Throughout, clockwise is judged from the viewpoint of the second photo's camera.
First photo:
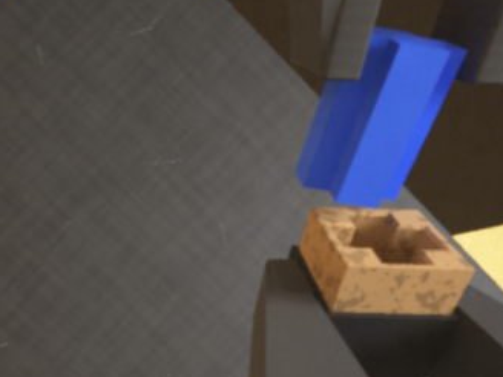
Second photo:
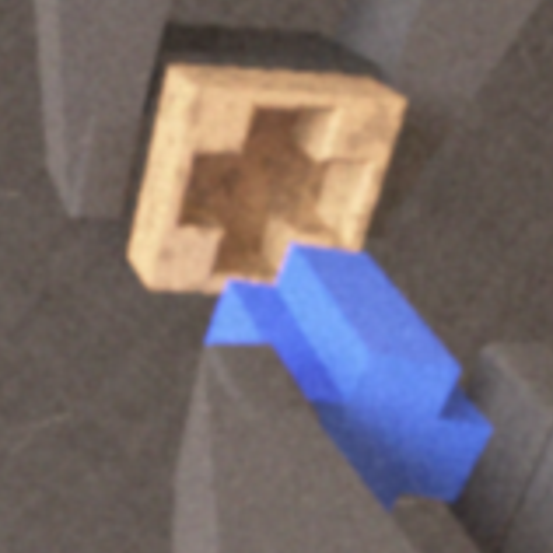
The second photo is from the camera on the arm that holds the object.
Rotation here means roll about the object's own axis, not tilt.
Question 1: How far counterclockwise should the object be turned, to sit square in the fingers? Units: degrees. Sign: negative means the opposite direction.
7.4
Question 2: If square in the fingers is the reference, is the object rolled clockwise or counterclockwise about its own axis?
Clockwise
